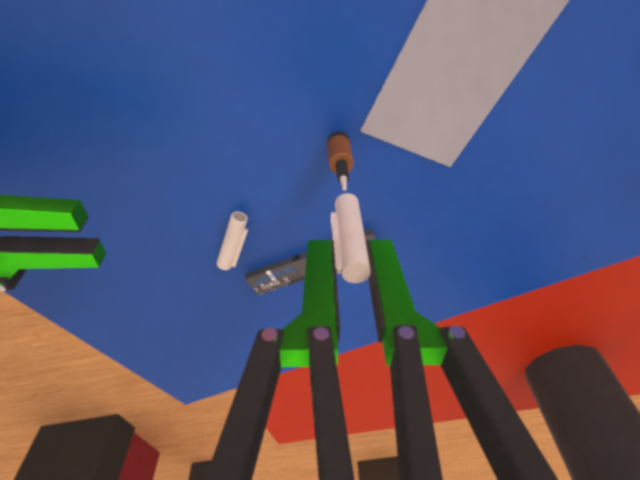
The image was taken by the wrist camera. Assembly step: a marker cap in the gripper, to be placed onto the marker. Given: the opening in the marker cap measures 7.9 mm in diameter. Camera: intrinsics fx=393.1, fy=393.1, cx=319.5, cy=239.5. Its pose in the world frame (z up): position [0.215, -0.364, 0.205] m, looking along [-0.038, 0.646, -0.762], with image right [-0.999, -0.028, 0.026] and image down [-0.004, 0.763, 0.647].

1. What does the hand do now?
It's lined up and straight, so push it straight on.
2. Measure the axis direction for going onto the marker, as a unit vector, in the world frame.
[0.00, 0.00, -1.00]
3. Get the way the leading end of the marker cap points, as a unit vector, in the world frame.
[0.00, 0.00, -1.00]
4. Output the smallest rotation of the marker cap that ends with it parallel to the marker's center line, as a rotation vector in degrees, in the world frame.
[0, 0, 0]
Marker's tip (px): (344, 188)
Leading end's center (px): (346, 202)
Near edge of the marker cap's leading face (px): (345, 193)
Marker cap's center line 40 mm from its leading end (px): (355, 264)
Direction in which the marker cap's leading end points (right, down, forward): [-0.03, -0.65, 0.76]
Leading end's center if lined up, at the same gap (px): (346, 202)
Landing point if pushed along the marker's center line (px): (344, 188)
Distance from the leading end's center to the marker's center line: 0.1 mm
